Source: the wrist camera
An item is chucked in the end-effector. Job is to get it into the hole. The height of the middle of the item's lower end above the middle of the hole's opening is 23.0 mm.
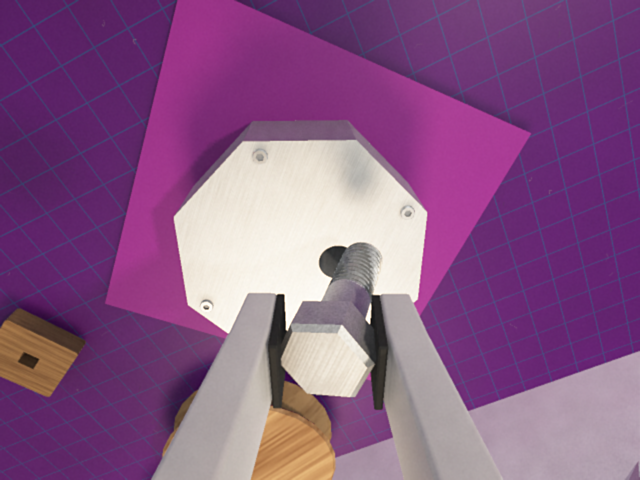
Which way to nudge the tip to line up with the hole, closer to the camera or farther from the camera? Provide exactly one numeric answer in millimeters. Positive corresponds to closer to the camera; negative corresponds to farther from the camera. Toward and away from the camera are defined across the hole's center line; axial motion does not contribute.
-12.4
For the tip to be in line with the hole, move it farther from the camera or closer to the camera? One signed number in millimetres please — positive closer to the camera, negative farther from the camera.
-12.4
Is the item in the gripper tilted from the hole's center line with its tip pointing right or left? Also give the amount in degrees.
18° right
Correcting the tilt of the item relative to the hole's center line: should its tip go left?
yes
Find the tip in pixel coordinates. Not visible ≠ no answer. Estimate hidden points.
[363, 258]
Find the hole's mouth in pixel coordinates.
[337, 262]
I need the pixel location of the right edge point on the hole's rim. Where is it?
[356, 258]
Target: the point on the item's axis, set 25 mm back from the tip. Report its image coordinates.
[349, 294]
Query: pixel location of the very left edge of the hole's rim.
[318, 265]
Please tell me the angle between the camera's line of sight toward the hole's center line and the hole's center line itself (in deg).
30
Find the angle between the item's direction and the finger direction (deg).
15
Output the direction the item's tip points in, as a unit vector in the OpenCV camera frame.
[0.27, -0.44, 0.85]
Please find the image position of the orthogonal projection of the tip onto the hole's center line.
[341, 290]
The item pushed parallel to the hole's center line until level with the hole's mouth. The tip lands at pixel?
[356, 233]
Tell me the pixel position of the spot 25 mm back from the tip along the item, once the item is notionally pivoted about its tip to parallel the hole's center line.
[372, 294]
